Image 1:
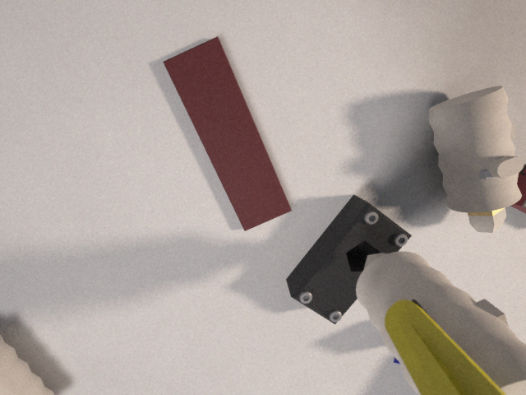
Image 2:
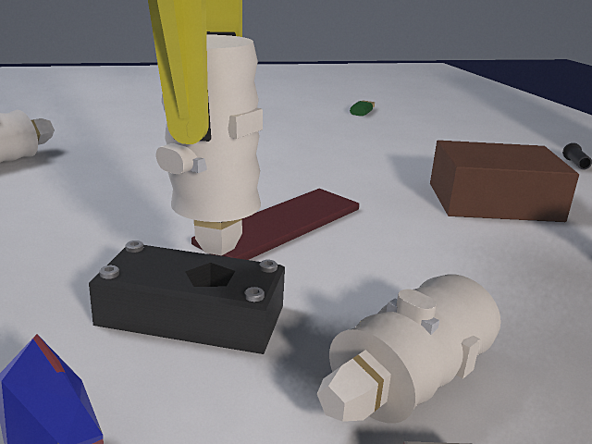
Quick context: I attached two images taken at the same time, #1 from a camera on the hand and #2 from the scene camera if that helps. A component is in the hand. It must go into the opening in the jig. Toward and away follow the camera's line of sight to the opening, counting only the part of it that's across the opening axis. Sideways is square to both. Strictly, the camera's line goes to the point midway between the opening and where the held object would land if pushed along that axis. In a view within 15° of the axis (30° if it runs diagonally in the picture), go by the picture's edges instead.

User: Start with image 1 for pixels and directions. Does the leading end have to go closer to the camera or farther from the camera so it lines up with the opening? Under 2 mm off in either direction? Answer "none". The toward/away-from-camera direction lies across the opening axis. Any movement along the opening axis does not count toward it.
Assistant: none

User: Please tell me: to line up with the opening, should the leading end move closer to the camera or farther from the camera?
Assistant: Farther

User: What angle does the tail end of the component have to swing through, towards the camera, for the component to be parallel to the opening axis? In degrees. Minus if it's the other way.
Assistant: +1.1

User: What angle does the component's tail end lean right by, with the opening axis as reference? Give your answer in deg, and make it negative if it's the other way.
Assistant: -2.8

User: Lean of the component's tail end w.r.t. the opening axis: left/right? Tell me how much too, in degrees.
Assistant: 2.8° left

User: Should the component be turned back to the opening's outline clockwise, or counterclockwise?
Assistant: counterclockwise

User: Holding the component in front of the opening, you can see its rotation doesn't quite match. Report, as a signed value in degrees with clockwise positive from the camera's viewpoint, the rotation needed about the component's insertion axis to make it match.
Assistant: -26.5 degrees
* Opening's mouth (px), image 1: (362, 257)
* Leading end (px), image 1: (374, 262)
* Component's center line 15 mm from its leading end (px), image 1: (390, 279)
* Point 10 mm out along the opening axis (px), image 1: (371, 266)
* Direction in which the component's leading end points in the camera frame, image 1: [-0.04, -0.28, 0.96]
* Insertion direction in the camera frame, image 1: [-0.07, -0.23, 0.97]
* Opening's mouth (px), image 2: (210, 275)
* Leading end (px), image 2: (218, 248)
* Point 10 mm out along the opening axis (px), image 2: (210, 251)
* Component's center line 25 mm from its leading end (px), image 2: (214, 184)
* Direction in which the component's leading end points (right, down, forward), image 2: [0.00, 0.91, 0.42]
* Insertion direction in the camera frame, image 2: [-0.06, 0.90, 0.42]
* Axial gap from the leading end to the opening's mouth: 11.2 mm
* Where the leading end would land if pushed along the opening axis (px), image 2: (218, 275)
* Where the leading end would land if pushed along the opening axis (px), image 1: (364, 252)

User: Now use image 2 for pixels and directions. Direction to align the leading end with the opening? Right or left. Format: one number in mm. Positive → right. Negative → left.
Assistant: -3.1

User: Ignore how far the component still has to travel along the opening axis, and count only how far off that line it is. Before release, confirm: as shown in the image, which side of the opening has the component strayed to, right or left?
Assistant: Right
